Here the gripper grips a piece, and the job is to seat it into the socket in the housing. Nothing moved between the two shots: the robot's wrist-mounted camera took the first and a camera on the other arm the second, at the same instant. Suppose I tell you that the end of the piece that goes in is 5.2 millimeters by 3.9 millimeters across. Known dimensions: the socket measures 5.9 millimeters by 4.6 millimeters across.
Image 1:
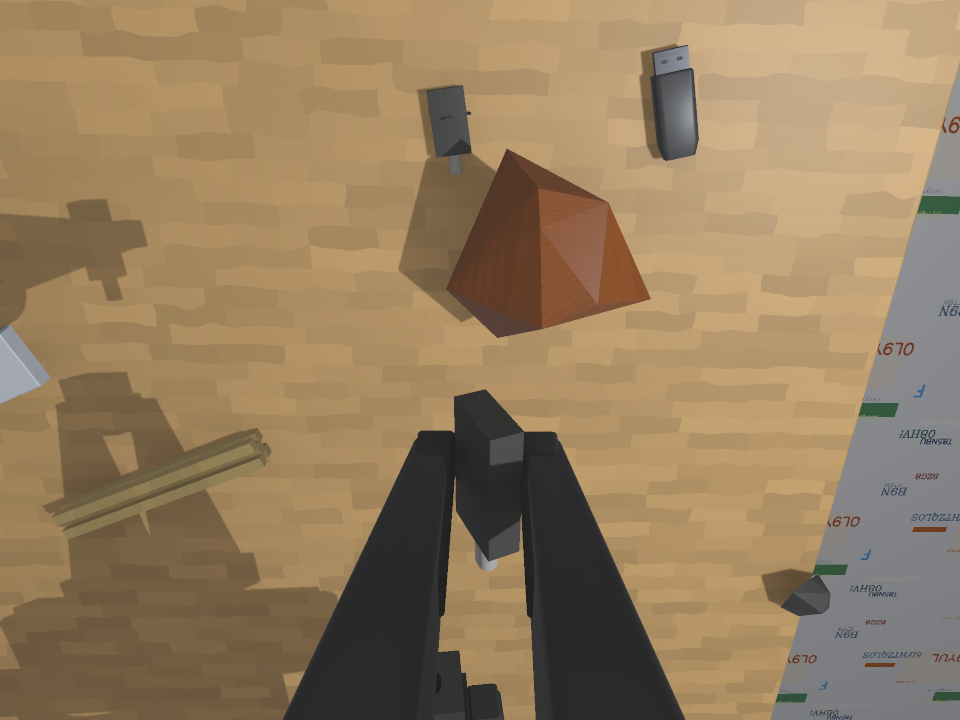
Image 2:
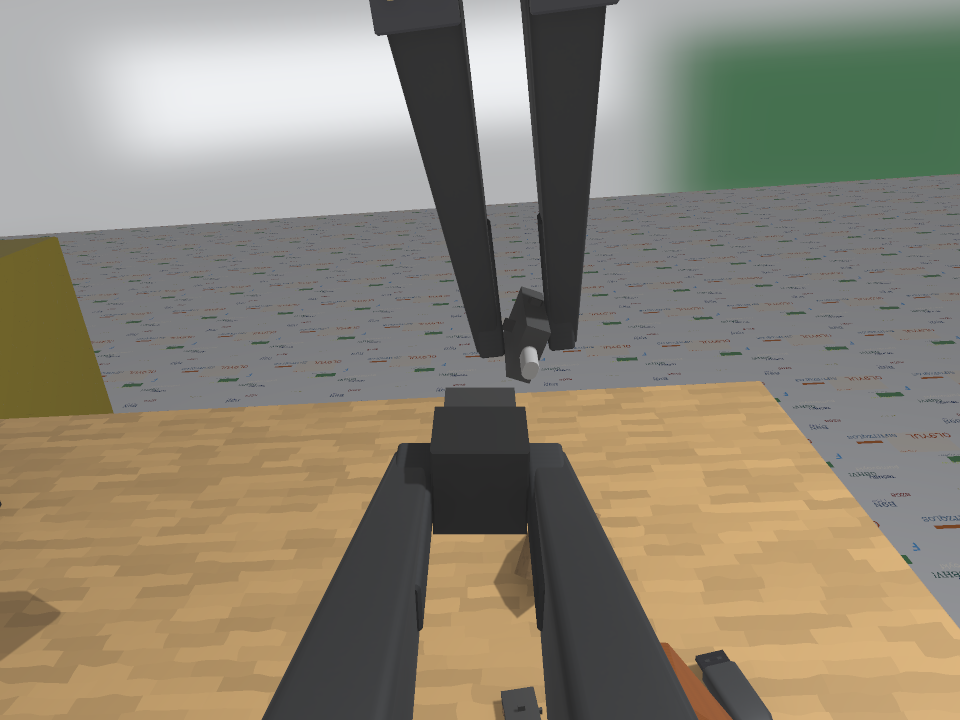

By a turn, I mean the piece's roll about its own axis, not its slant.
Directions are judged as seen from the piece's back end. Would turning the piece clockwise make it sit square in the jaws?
Yes
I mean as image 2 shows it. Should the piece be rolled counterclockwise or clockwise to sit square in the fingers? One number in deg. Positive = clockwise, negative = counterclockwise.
-25.6
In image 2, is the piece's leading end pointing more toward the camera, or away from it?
Toward
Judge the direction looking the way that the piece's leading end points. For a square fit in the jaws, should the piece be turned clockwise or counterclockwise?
Clockwise
